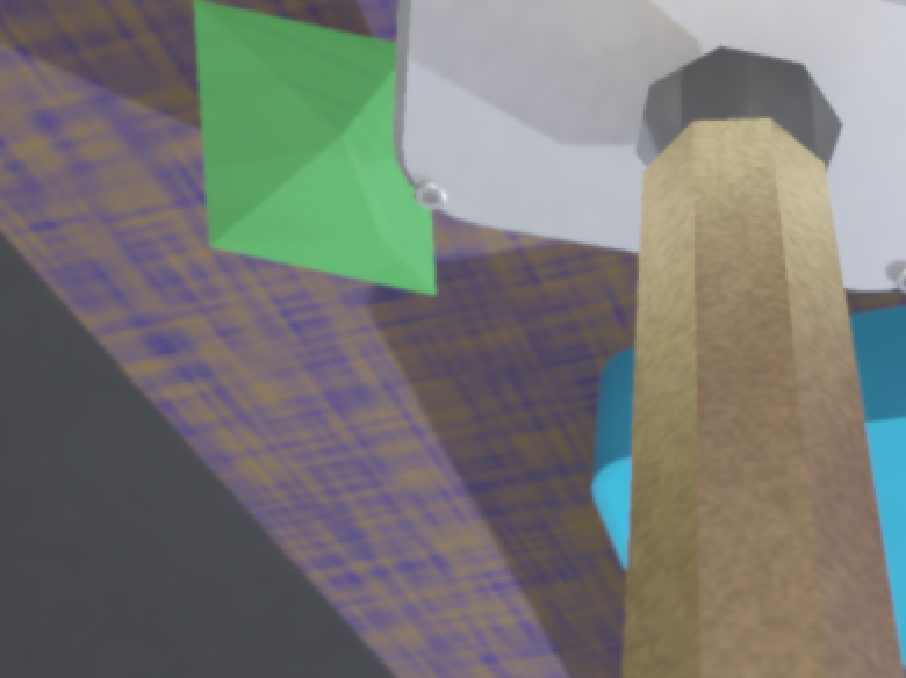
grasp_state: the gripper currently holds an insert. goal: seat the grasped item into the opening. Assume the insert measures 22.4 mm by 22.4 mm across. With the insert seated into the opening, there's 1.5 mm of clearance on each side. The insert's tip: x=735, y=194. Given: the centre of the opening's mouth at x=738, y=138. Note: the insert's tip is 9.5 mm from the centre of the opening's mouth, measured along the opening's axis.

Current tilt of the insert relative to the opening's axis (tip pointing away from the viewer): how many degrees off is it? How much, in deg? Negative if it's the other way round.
5

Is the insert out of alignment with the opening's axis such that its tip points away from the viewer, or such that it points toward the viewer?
away

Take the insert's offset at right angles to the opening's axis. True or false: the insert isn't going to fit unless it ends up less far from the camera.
True

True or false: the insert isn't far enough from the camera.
False

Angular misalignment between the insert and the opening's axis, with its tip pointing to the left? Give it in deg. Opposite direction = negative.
1

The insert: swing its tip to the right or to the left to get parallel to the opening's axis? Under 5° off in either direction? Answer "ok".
ok

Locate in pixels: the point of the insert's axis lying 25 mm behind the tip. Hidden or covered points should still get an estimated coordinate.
x=742, y=315

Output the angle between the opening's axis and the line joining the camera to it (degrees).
35°

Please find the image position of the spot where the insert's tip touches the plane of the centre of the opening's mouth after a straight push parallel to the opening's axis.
x=733, y=150
